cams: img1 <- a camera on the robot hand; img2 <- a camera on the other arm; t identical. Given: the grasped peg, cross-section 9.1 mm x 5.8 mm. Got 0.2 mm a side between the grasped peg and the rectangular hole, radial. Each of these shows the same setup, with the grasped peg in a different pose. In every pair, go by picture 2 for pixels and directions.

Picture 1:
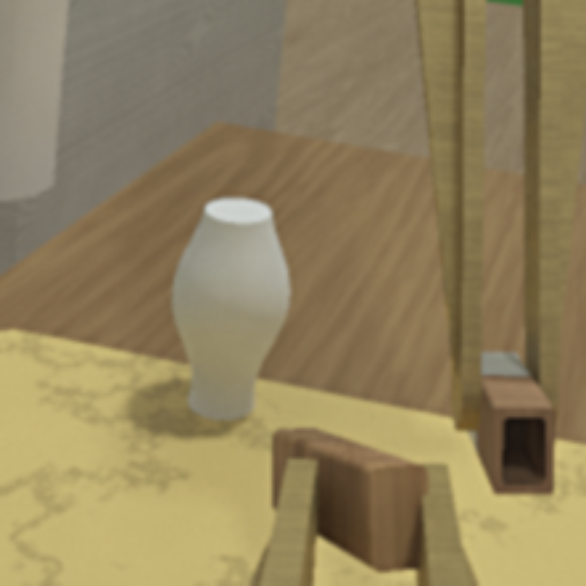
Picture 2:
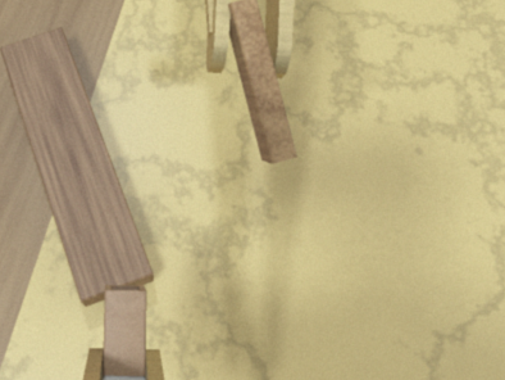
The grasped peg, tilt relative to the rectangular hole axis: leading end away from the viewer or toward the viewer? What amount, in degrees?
Away, 13.7°
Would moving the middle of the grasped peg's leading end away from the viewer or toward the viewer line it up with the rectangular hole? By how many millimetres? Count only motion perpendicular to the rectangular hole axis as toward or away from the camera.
Away, 3 mm
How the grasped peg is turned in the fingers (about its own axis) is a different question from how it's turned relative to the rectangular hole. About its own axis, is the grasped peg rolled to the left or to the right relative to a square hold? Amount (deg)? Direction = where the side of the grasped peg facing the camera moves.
Right, 2.6°
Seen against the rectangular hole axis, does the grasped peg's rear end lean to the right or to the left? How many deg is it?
Left, 14.2°
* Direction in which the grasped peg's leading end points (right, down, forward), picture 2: [0.26, 0.97, 0.02]

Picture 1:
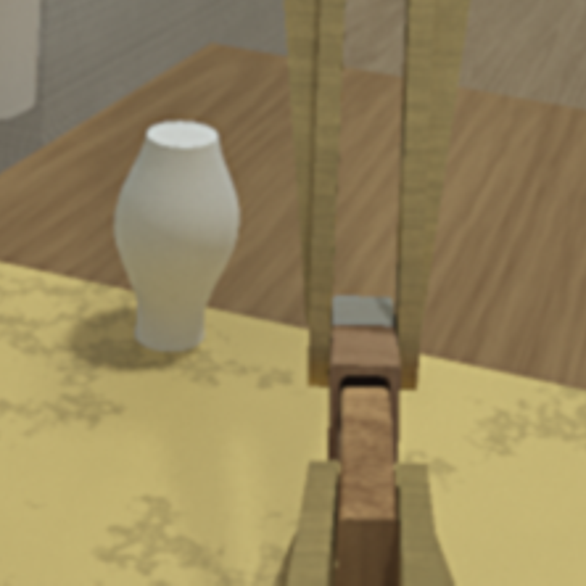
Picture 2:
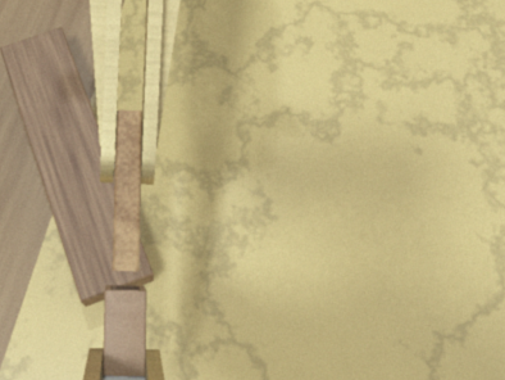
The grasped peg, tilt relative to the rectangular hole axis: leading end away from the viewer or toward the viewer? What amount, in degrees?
Toward, 0.2°
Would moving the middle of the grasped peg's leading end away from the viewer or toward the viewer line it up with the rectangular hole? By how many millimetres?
0 mm
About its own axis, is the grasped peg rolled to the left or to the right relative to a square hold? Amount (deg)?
0.0°
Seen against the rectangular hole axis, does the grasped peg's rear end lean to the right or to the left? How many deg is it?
Right, 0.3°
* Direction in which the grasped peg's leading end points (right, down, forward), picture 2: [-0.02, 0.98, -0.19]

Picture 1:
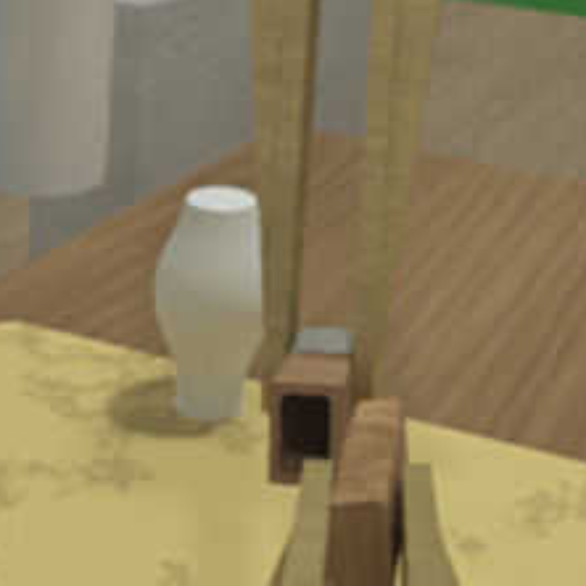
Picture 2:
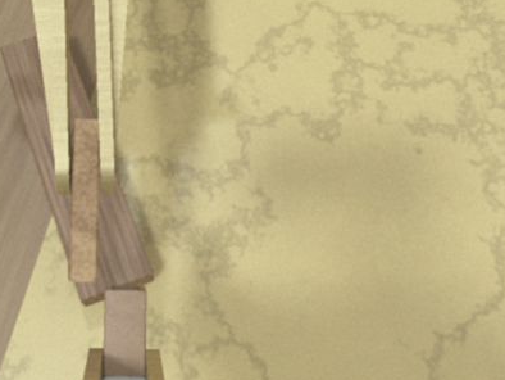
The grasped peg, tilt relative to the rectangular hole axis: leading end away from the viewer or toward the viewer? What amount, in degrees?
0.0°
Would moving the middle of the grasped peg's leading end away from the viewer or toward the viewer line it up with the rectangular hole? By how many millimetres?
0 mm
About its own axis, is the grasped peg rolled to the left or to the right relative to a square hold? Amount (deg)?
Right, 6.9°
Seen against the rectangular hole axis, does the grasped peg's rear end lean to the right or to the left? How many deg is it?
0.0°
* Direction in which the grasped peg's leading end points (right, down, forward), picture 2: [-0.02, 0.98, -0.18]

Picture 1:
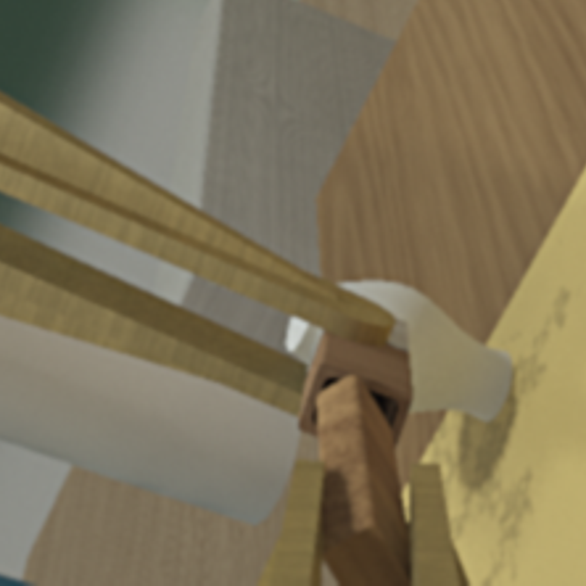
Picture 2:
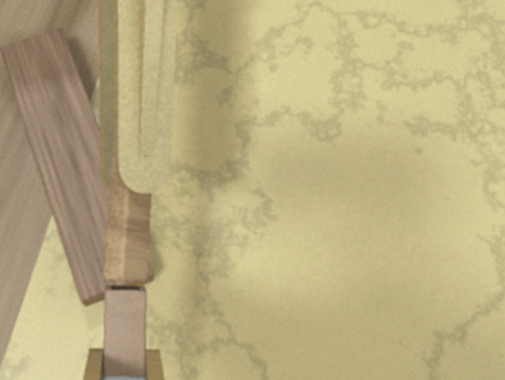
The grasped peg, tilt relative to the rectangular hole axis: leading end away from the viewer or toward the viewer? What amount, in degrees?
Toward, 5.3°
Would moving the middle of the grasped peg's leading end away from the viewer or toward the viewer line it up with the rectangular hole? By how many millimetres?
0 mm
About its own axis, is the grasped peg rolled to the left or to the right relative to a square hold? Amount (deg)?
Right, 31.6°
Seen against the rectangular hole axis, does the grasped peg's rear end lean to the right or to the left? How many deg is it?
Right, 3.1°
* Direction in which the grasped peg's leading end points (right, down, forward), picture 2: [-0.07, 0.96, -0.27]

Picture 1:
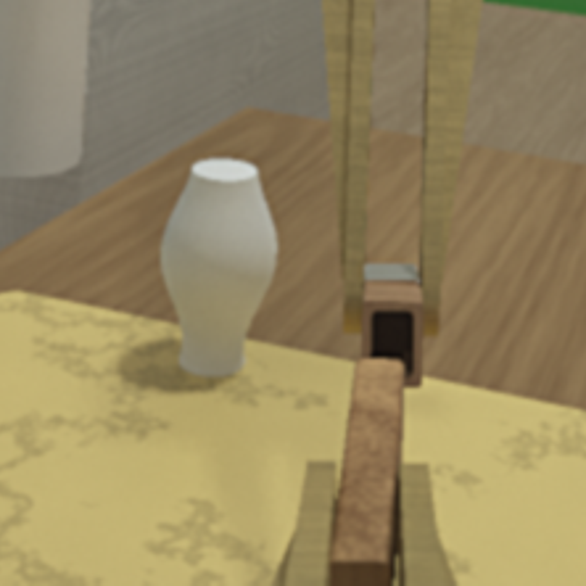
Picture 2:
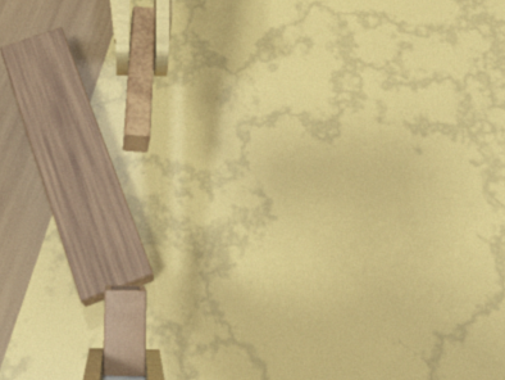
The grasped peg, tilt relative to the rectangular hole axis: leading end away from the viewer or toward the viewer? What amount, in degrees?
Toward, 17.0°
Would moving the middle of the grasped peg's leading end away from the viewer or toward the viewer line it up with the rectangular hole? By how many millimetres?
Away, 1 mm
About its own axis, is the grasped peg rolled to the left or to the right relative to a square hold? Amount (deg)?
Right, 2.1°
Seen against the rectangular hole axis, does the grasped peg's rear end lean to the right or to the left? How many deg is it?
Right, 2.3°
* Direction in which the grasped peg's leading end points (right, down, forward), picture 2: [-0.06, 0.88, -0.46]

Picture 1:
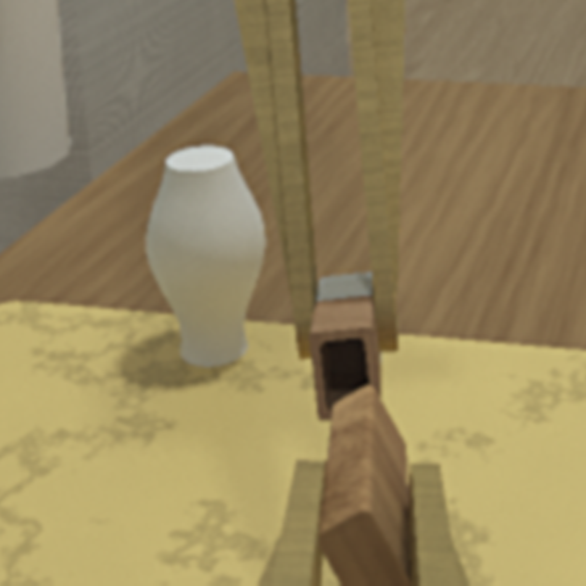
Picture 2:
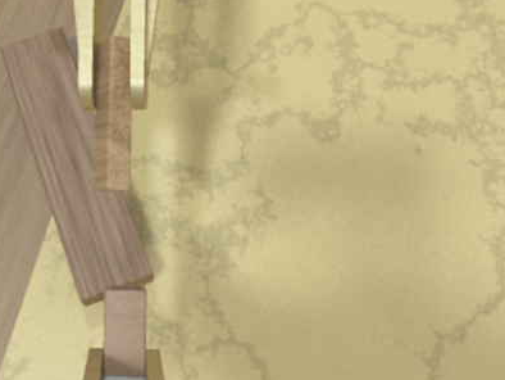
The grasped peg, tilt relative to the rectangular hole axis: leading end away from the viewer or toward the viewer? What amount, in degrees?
0.0°
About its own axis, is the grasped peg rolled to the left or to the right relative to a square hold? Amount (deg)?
Right, 30.9°
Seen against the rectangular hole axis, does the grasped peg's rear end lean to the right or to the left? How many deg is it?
Right, 0.2°
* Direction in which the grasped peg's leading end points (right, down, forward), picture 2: [-0.02, 0.98, -0.18]
